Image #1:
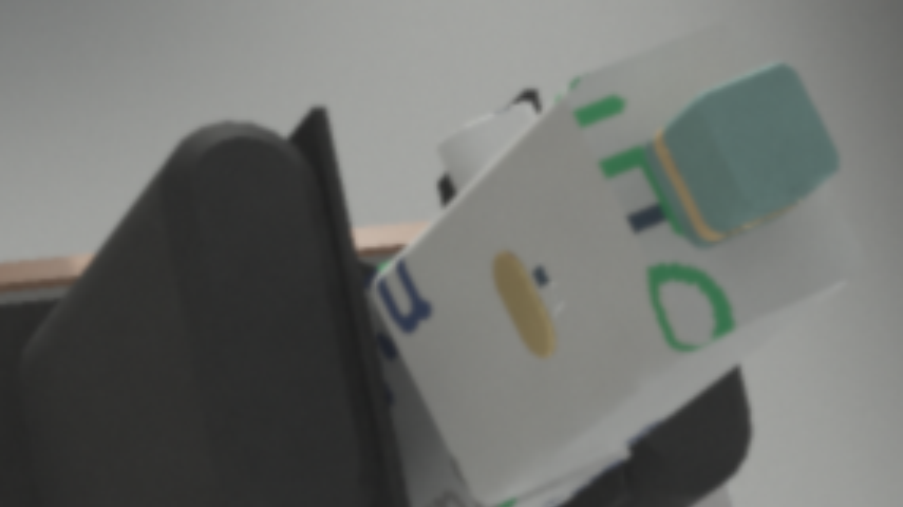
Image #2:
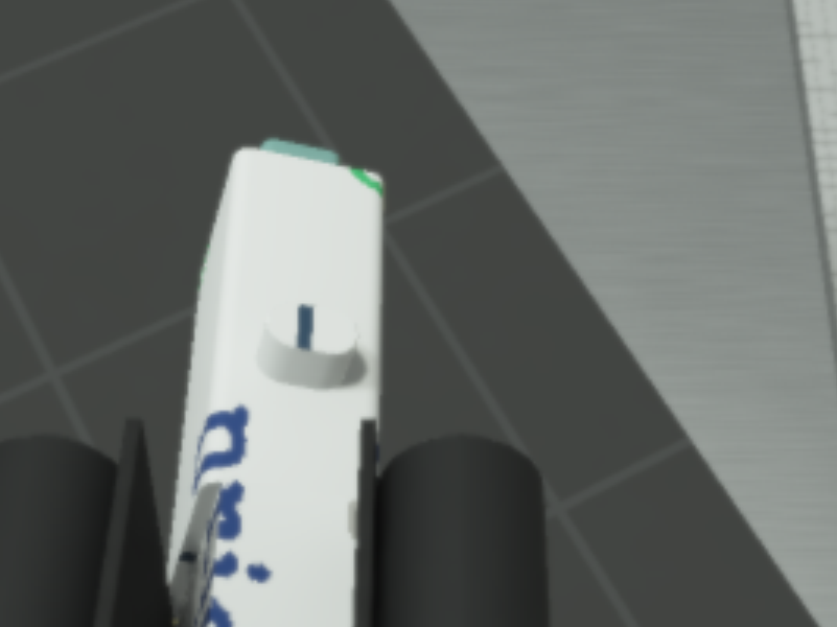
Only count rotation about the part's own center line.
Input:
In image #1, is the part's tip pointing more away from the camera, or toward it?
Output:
toward
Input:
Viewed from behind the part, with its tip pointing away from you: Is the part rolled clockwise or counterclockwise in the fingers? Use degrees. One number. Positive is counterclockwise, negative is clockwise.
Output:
-16
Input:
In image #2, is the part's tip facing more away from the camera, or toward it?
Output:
away
